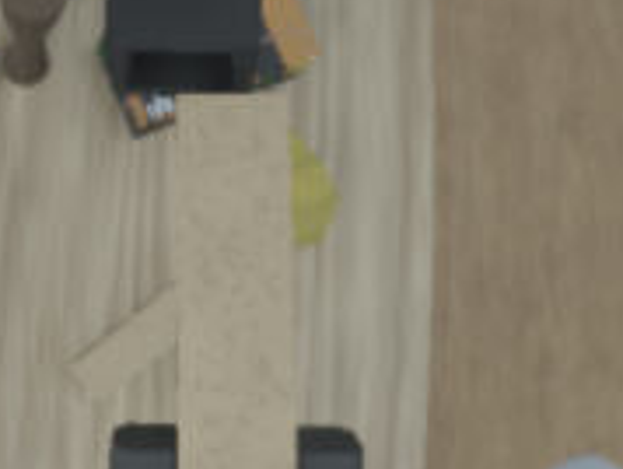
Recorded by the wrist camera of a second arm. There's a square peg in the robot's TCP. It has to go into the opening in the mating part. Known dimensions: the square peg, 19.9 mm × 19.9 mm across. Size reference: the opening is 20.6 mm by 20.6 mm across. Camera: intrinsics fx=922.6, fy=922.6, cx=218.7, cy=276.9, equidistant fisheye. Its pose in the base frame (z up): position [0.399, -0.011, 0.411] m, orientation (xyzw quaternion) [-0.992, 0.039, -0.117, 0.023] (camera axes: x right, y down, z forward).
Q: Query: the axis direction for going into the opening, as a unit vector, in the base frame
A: [0.12, 0.99, -0.09]

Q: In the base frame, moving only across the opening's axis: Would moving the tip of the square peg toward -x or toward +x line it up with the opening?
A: -x

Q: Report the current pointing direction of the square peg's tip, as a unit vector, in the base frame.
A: [0.09, 0.99, -0.07]

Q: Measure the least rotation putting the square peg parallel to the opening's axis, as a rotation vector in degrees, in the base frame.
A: [-1, 0, -2]

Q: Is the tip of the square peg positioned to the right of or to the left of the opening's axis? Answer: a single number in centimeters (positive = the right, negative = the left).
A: 0.9

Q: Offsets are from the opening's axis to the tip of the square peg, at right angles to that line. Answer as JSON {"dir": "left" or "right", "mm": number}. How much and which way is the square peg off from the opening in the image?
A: {"dir": "right", "mm": 9}

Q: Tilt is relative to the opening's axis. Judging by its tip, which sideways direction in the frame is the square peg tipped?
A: Left

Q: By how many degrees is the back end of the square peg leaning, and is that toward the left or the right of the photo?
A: 2°, toward the right.

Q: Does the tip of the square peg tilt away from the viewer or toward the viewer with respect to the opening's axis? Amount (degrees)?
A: 1 degree toward

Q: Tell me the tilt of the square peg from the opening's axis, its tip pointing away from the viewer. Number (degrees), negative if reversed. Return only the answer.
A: -1

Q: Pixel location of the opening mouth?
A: (181, 73)

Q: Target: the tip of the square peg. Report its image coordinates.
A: (228, 111)

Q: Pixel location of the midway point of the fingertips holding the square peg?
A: (236, 437)

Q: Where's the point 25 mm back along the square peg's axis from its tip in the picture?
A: (230, 241)

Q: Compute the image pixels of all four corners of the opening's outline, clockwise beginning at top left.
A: (125, 51), (239, 54), (231, 93), (129, 90)

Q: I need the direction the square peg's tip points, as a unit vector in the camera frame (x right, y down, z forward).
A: [-0.01, -0.99, 0.13]

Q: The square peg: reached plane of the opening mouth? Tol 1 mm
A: no

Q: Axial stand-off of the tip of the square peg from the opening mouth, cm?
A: 0.7 cm

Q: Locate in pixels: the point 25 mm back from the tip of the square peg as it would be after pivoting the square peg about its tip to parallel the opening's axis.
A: (226, 241)

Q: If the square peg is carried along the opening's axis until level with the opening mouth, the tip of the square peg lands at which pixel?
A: (229, 75)
